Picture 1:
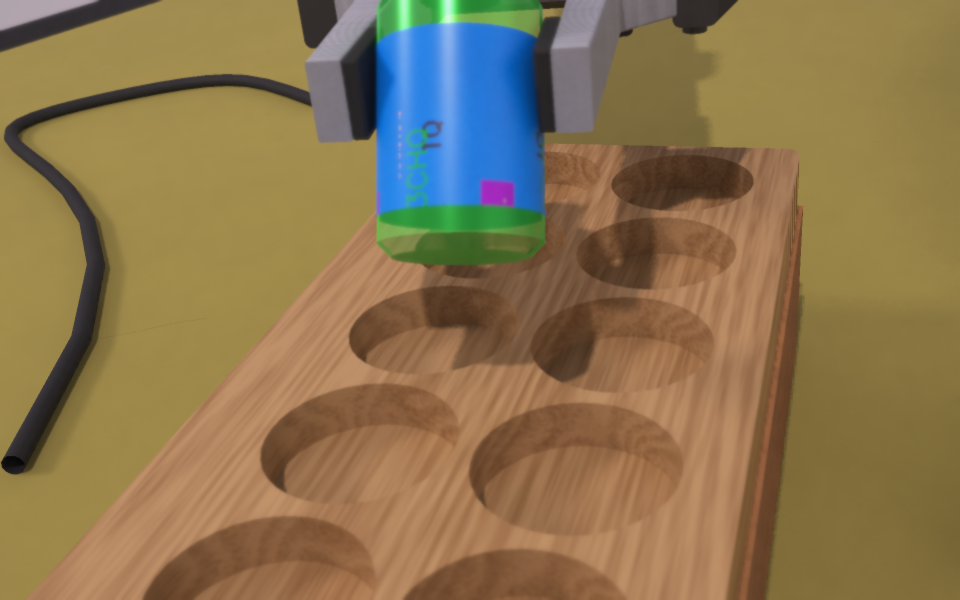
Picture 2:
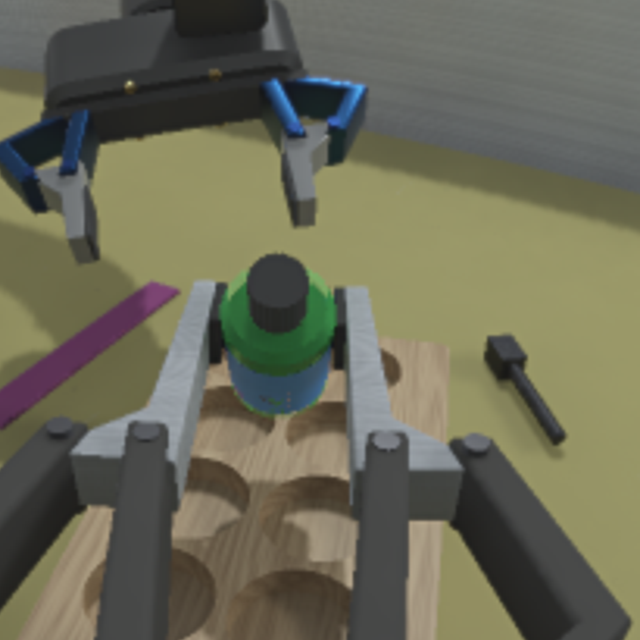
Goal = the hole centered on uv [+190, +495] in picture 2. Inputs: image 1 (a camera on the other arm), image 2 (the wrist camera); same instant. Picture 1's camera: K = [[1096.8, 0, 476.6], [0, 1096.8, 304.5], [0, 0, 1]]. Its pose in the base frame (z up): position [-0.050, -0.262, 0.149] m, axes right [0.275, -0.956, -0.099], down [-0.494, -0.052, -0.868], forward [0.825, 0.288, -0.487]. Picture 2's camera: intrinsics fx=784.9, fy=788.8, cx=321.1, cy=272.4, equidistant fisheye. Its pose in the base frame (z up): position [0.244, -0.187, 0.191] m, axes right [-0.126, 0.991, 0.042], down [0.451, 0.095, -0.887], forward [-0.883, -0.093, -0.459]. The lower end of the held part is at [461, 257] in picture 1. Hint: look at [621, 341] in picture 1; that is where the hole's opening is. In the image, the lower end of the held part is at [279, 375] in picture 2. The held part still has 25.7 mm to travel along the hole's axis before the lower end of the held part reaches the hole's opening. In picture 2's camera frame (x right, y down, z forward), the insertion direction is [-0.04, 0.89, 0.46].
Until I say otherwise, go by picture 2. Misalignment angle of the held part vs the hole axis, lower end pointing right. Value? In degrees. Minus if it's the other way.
3
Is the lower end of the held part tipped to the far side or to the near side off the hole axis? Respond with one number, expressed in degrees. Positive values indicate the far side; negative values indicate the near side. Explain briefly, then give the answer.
If it were straight, the held part would be seen about 55° from end-on
It's seen about 21° from end-on
Its tail end leans 55 - 21 = 34° to the near side, so its lower end points to the far side
=> 34
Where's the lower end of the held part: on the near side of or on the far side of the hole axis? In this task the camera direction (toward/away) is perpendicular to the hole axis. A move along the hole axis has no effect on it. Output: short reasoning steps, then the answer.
Picture 2: lower end at [279, 375], hole at [190, 495]
Picture 1: lower end at [461, 257], hole at [621, 341]
Let g be the gap along the axis, d the offset away from picture 2's camera, and s the offset to the right in picture 2
s ≈ 23.2 mm
In picture 2 it looks 28.2 mm out along the axis: 0.73 g + 0.69 d - 0.05 s = 28.2
In picture 1 it looks 13.0 mm out along the axis: 0.85 g - 0.52 d - 0.02 s = 13.0
Solving: g = 25.4 mm, d = 15.7 mm
=> far side
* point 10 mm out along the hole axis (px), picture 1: [618, 289]
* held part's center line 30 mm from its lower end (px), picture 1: [460, 54]
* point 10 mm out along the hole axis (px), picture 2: [188, 466]
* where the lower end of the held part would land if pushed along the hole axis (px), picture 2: [277, 453]
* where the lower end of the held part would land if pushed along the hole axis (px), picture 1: [478, 403]
